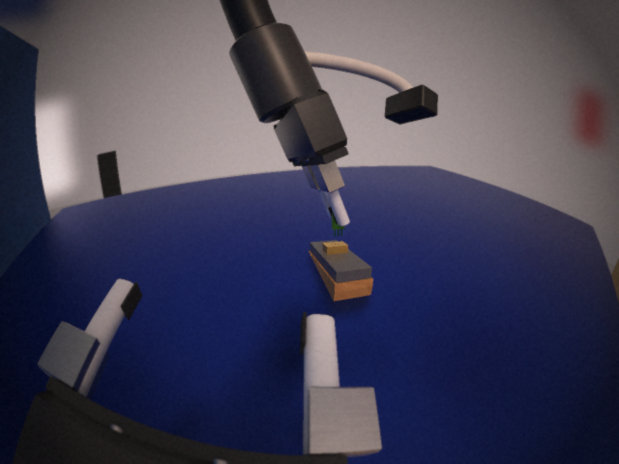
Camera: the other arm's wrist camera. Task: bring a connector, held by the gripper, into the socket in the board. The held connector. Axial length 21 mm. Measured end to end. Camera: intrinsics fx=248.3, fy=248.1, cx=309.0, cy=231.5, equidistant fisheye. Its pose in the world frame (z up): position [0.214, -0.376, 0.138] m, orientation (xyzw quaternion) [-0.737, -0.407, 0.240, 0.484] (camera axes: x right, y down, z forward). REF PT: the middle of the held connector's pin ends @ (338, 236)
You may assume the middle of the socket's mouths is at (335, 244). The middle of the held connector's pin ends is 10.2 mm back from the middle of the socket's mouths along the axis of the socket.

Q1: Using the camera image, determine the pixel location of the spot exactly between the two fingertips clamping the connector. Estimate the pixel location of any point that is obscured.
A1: (340, 221)
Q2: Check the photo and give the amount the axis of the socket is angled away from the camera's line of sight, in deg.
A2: 73
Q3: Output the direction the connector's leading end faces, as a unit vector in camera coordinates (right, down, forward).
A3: [0.01, 0.98, 0.21]
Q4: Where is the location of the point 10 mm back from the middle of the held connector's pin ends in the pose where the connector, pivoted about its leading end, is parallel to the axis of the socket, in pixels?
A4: (338, 225)
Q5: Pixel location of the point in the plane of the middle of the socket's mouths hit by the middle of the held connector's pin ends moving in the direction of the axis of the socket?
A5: (337, 246)
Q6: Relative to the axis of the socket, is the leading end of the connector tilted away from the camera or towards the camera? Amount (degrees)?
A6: Unclear from this view: probably between 9° towards and 21° away. A closer look or another angle would help.
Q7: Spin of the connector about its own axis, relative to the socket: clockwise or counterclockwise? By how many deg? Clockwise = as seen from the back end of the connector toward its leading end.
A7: Hard to tell from this view: somewhere between 27° clockwise and 26° counterclockwise. A closer look or another angle would help.
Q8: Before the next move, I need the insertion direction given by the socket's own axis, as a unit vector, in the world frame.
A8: [0.17, -0.06, -0.98]
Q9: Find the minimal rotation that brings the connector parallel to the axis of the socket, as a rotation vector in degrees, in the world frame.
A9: [1, 2, 0]
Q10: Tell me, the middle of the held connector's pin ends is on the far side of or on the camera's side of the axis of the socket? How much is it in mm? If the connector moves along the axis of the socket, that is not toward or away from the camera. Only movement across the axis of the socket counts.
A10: Can't tell exactly from this view: probably between 19.0 mm to the camera's side and 5.0 mm to the camera's side. A closer look or another angle would help.
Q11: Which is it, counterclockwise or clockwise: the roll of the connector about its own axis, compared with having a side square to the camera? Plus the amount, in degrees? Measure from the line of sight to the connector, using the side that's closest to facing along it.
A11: Unclear from this view: probably between 23° clockwise and 30° counterclockwise. I'd look again from closer, or from another side.
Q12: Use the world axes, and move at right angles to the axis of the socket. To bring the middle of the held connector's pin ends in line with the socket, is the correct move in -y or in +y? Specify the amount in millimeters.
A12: 2.5 mm +y
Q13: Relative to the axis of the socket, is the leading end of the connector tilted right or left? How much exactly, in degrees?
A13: 1° right
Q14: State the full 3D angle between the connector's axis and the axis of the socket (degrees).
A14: 2
